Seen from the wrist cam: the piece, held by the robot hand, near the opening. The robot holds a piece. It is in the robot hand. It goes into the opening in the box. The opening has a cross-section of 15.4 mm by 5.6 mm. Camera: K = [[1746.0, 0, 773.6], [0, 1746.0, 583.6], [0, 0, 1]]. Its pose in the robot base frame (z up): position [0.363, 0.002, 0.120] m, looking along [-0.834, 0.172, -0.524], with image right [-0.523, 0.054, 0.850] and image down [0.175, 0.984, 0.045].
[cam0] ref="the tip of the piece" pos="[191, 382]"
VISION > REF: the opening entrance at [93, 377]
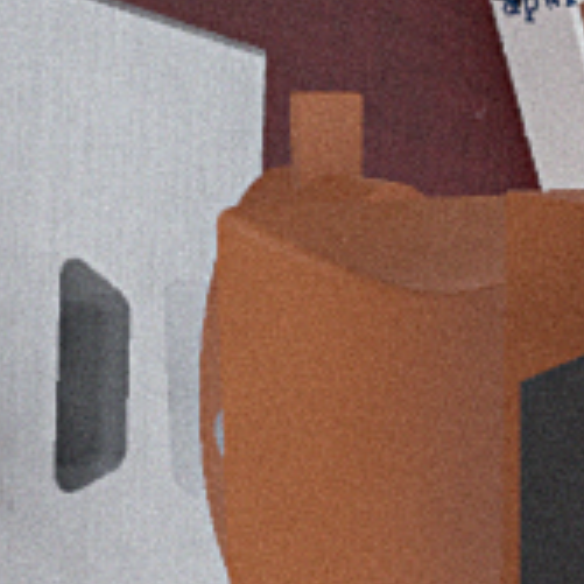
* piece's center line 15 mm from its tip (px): [344, 423]
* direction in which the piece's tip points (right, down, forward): [-0.79, -0.23, 0.57]
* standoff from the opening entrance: 9 mm
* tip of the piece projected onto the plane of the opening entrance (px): [98, 384]
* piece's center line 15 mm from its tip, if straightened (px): [362, 378]
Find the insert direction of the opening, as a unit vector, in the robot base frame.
[0.00, 0.00, -1.00]
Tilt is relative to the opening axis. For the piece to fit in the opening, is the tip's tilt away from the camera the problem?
Yes
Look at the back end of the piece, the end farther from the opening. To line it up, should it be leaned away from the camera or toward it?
Away
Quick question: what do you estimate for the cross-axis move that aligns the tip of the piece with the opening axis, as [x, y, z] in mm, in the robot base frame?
[0.3, -0.4, 0.0]
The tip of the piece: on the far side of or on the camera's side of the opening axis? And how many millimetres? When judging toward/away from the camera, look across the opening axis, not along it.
0 mm
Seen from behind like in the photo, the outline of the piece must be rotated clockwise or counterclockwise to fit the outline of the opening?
clockwise
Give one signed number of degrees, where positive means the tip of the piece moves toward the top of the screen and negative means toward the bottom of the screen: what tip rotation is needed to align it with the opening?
-10
